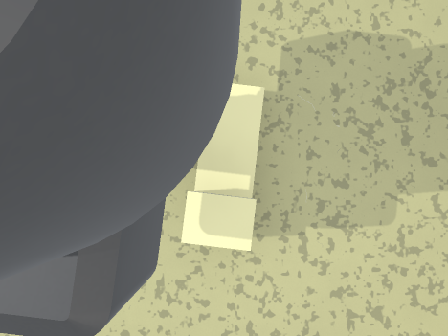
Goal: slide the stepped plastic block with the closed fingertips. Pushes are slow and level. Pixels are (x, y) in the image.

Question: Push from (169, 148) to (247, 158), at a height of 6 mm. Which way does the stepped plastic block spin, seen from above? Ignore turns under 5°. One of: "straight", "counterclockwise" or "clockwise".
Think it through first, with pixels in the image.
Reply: In the image, it goes mostly right.
The center of mass is at (224, 180).
The push's line passes above the center of mass.
Pushing right, above the center of mass, turns it clockwise.
Answer: clockwise
